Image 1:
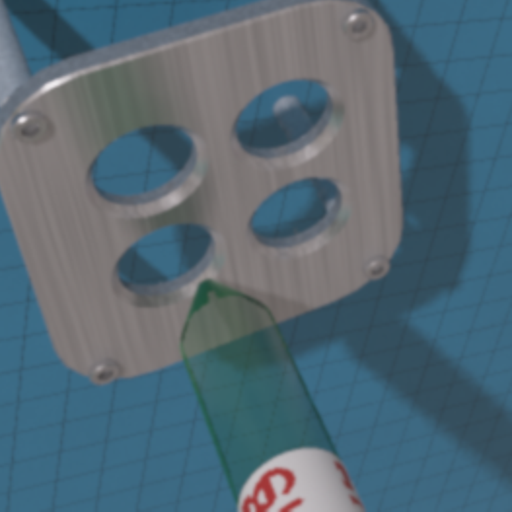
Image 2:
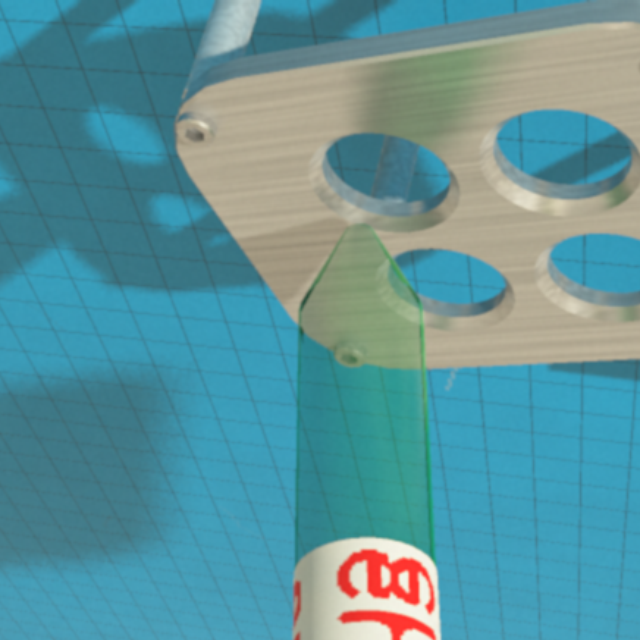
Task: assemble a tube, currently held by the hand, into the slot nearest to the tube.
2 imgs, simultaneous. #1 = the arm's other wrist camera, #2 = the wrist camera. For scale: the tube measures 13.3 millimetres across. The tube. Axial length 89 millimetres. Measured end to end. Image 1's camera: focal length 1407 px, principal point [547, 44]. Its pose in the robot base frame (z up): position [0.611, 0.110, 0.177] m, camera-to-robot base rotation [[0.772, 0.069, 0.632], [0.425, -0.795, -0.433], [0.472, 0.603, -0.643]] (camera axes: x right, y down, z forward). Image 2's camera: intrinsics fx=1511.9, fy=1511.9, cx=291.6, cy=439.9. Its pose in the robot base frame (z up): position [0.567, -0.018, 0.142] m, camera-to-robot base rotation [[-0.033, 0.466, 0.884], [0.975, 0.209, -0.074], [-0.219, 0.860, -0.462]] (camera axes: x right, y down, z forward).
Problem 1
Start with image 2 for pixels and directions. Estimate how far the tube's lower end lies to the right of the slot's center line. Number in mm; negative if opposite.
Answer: -1.3

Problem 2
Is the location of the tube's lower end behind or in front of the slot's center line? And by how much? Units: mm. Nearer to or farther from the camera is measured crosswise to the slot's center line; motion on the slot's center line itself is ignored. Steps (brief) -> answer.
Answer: Image 2: leading end at [359, 233], slot at [383, 184]
Image 1: leading end at [207, 288], slot at [170, 266]
Let g be the gap along the axis, d the offset away from image 2's camera, and s the offset to the right in image 2
s ≈ -1.3 mm
In image 2 it looks 5.8 mm out along the axis: 0.79 g + 0.61 d = 5.8
In image 1 it looks 3.6 mm across the axis (right is positive): 0.8 d + 0.6 s = 3.6
Solving: g = 3.1 mm, d = 5.5 mm
Answer: Behind, 5.5 mm

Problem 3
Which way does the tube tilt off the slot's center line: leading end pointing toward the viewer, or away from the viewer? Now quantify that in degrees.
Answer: Away, 10°

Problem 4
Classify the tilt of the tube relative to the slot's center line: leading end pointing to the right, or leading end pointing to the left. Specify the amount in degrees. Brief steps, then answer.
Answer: Leading end at [359, 233]
30 mm back along its center line: [363, 451]
If it were straight, that would be at [300, 467]
The difference has a component of 56.0 px to the right
At about 9.93 px/mm, that's 56.0 / 9.93 = 5.6 mm
Its rear end leans asin(5.6 / 30) = 11° that way, so its leading end points to the left
Answer: Left, 11°
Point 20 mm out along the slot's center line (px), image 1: [214, 370]
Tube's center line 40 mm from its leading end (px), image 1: [283, 469]
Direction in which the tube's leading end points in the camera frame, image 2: [0.01, -0.80, 0.59]
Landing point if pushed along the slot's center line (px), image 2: [364, 211]
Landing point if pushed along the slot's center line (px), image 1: [201, 273]

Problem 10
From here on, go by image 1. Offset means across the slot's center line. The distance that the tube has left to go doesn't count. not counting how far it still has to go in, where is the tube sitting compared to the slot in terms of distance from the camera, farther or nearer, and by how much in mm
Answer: farther, 4.4 mm

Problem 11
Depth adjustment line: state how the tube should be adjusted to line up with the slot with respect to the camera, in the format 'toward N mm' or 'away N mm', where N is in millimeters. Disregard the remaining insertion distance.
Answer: toward 4.4 mm

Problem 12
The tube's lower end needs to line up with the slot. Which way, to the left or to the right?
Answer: Left

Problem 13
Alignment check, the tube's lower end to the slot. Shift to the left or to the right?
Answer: Left
